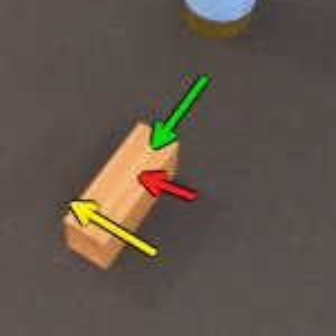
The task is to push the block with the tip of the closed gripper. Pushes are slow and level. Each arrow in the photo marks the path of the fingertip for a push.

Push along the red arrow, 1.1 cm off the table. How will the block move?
It slides, and turns counterclockwise by about 25° (seen from above).

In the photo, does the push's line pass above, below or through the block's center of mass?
Above it

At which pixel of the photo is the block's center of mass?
[123, 195]

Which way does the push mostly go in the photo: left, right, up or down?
left

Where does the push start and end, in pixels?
From [192, 196] to [143, 177]
